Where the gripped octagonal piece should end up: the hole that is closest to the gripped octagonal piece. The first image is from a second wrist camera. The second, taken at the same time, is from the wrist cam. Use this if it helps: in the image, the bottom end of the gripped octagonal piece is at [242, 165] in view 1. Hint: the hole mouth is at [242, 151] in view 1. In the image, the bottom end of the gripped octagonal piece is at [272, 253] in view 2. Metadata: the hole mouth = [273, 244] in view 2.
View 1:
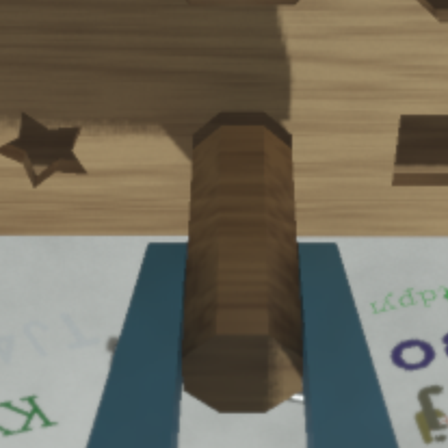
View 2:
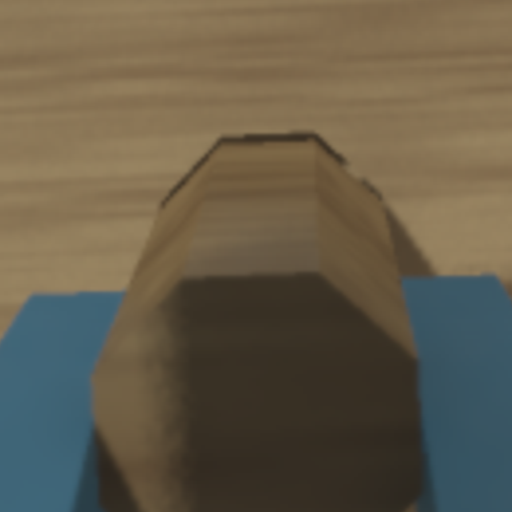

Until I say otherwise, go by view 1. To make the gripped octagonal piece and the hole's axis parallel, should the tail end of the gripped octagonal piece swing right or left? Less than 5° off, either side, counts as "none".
none
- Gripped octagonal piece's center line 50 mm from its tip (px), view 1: [242, 374]
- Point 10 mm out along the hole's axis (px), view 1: [242, 185]
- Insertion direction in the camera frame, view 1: [0.00, -0.68, 0.73]
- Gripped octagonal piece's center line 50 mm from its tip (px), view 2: [258, 433]
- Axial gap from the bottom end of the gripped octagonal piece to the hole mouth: 0.0042 m
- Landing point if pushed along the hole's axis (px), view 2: [273, 243]
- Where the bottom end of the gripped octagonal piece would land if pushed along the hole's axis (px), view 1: [242, 151]
